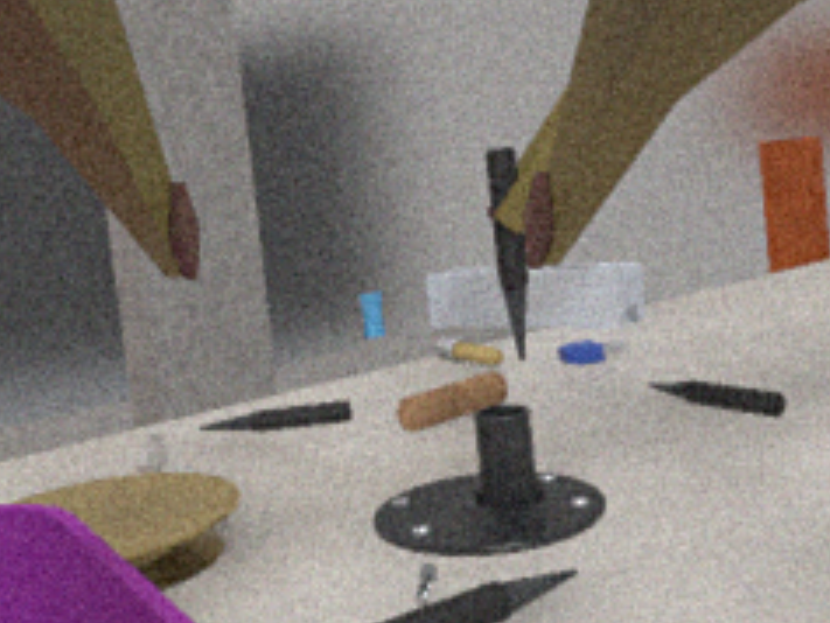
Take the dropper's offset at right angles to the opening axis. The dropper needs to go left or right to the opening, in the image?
Left
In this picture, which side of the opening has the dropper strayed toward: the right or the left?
It has strayed toward the right.
